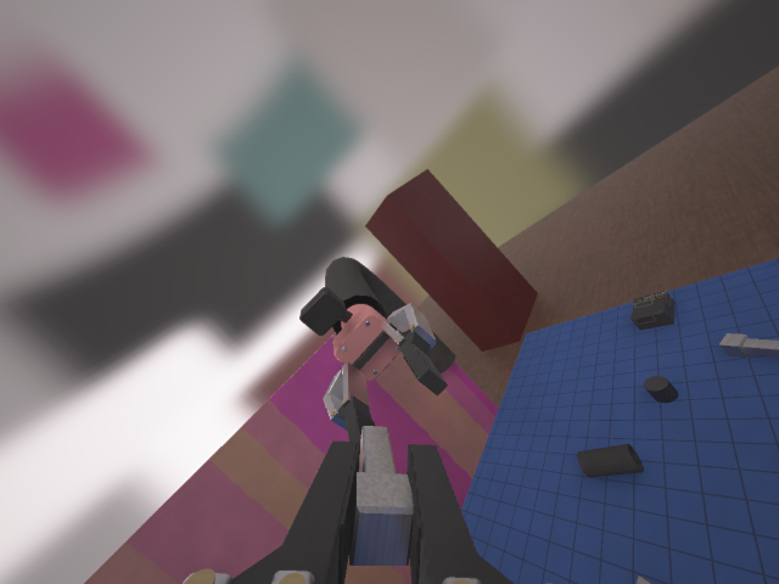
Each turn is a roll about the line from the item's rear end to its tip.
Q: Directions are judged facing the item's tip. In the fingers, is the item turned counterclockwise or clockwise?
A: counterclockwise
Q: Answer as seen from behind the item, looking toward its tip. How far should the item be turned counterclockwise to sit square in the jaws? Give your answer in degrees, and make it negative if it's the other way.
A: 5
